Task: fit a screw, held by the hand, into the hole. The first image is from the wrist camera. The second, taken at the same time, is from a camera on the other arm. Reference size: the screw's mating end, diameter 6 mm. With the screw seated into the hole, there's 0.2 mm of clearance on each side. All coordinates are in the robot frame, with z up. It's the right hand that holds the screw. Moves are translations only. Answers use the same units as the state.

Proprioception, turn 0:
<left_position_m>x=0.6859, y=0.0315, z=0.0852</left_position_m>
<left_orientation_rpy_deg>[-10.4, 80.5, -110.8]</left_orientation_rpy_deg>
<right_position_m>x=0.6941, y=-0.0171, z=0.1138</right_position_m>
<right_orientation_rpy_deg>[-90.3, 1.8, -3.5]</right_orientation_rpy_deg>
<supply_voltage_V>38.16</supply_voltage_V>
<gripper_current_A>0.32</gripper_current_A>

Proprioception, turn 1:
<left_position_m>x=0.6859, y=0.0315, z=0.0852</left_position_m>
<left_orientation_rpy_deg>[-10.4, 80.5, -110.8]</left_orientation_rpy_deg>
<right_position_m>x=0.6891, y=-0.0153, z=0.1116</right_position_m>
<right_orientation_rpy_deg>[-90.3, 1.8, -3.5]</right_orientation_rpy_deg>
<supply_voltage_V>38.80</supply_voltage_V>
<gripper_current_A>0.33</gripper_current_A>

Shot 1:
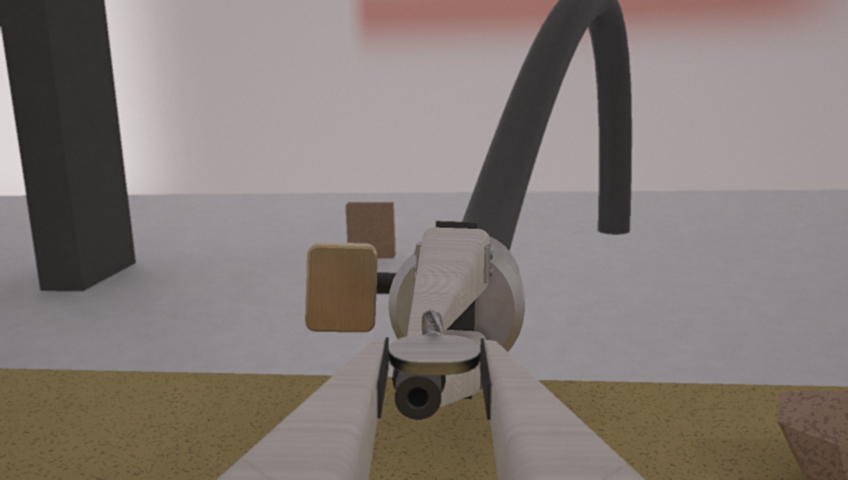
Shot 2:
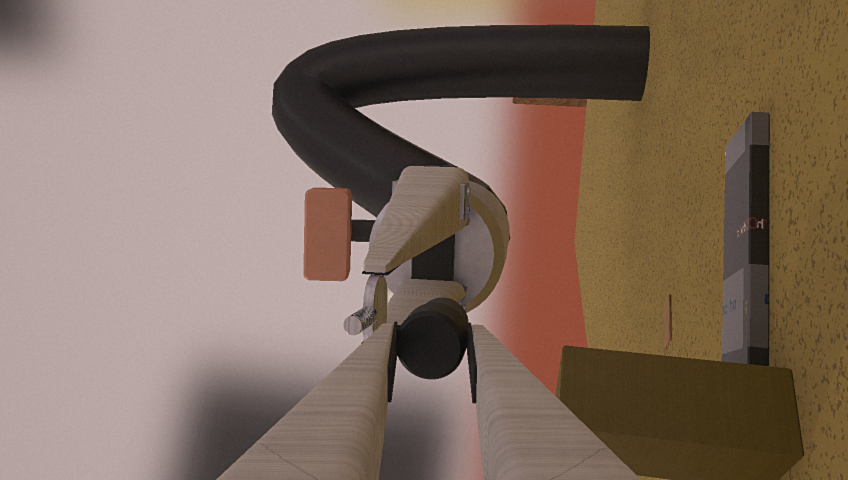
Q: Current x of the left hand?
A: 0.6859
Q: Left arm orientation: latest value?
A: [-10.4, 80.5, -110.8]
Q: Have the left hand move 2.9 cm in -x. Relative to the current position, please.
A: x=-0.0290, y=0.0000, z=0.0000
